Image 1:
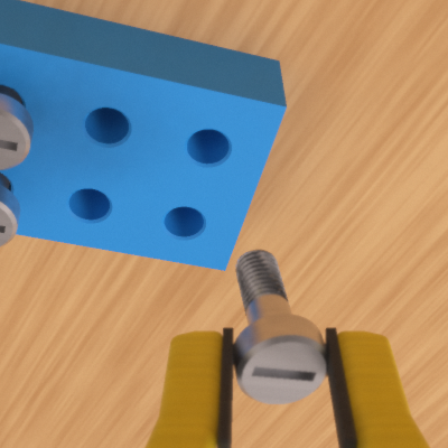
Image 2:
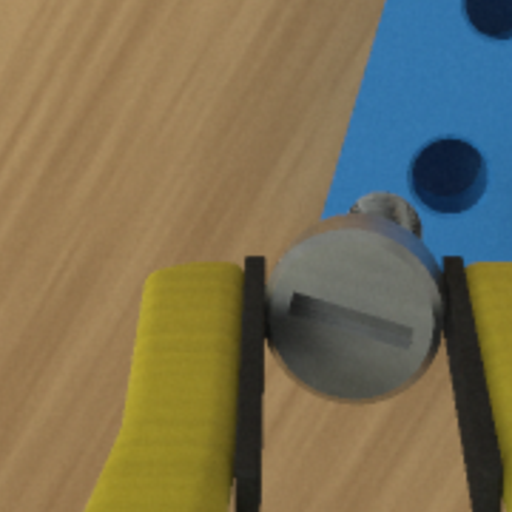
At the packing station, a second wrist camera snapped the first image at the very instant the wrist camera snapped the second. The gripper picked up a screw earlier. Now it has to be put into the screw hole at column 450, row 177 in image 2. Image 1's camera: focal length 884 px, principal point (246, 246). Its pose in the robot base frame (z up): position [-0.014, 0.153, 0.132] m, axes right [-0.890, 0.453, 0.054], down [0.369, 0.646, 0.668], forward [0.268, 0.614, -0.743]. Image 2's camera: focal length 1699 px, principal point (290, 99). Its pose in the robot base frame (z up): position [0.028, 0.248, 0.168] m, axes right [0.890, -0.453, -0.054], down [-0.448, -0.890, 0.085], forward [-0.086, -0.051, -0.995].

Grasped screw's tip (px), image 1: (255, 265)
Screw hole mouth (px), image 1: (208, 148)
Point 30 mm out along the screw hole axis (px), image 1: (212, 276)
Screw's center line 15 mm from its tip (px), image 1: (274, 337)
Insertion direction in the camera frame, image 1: [-0.05, -0.67, 0.74]
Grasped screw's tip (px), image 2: (383, 229)
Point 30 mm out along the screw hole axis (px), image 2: (466, 230)
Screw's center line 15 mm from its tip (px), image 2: (362, 289)
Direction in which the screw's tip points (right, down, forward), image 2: [0.15, -0.19, 0.97]
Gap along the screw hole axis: 28.4 mm
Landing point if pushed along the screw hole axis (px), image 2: (383, 179)
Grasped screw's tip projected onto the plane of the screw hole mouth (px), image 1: (245, 146)
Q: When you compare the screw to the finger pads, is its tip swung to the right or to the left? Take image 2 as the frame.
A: Right
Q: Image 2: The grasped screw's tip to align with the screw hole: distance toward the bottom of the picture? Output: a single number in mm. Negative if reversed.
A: -0.2
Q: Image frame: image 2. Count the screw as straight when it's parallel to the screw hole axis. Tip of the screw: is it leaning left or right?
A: Right.
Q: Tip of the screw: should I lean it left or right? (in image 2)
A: Left.
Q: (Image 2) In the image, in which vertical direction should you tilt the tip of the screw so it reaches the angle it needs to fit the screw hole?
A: Down
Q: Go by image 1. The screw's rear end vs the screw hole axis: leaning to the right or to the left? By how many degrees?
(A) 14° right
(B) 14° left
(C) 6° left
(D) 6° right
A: D
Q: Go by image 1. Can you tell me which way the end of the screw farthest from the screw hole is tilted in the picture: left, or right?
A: Right
